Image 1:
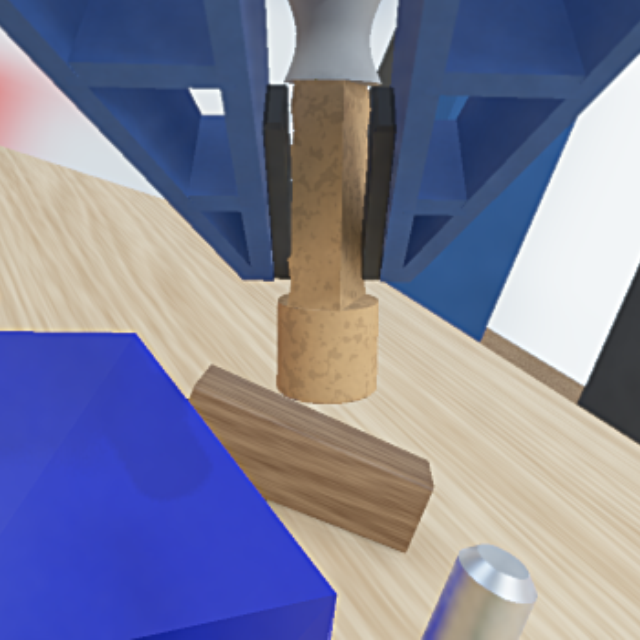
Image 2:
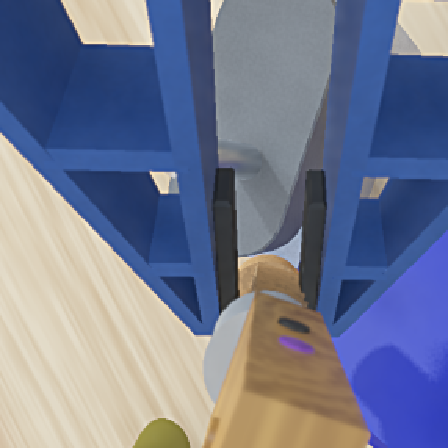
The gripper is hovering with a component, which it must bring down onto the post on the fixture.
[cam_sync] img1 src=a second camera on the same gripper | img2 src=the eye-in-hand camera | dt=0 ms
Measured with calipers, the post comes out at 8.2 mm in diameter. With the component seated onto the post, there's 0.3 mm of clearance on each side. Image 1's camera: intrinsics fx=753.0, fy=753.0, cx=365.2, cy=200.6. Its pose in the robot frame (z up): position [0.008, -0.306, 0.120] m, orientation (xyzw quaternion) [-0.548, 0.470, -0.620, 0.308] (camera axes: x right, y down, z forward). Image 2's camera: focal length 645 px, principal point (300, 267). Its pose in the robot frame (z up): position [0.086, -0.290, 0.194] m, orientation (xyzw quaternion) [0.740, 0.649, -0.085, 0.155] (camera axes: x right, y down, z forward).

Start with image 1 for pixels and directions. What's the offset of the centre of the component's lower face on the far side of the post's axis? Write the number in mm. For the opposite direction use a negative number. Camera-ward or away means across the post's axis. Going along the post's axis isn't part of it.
17

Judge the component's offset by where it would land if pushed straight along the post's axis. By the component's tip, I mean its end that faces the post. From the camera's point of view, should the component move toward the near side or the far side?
Toward the near side.

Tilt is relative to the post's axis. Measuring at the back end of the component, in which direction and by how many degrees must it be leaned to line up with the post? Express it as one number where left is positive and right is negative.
-21°

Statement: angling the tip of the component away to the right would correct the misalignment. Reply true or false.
false

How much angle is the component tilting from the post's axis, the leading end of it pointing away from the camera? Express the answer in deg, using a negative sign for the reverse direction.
7

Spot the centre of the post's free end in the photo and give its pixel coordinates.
(503, 561)

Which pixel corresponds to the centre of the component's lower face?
(326, 387)

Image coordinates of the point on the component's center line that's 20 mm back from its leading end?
(329, 229)

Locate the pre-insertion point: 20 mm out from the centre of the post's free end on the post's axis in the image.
(586, 374)

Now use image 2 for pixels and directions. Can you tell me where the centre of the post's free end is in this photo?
(172, 154)

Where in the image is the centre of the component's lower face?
(267, 290)

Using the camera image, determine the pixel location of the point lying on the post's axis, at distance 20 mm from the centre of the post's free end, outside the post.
(105, 148)

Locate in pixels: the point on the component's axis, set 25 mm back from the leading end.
(266, 320)

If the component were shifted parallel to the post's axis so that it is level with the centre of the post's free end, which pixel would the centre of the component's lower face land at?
(272, 288)

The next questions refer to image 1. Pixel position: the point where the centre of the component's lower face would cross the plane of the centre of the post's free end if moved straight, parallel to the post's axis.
(318, 406)

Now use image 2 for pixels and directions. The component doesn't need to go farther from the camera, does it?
Yes, it does.

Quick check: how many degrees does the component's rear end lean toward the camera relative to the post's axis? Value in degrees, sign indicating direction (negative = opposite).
22
